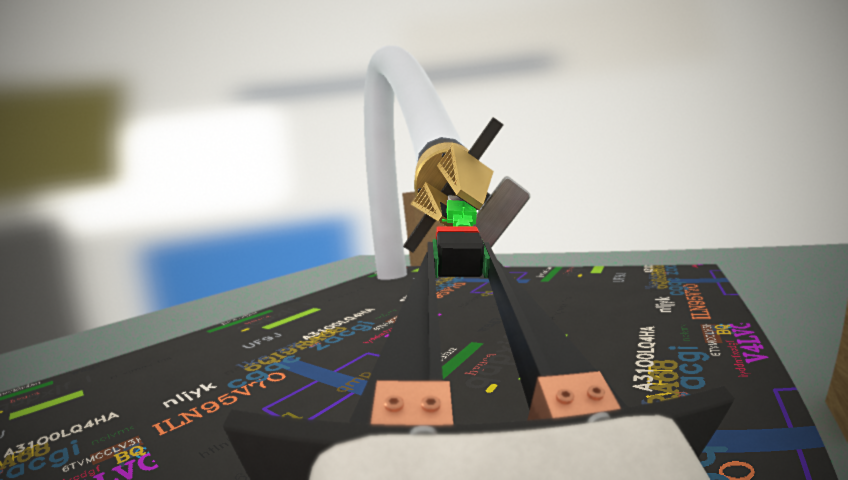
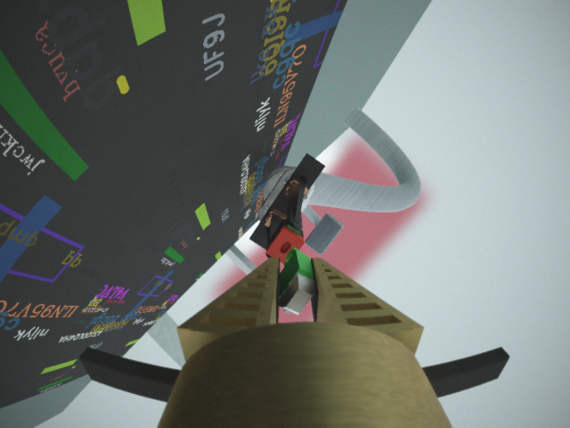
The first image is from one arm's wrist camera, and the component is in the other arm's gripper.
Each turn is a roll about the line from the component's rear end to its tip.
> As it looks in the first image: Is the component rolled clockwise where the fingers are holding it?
No
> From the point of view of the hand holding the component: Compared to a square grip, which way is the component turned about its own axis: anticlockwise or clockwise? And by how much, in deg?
Clockwise, 30°
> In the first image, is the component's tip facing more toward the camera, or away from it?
Toward
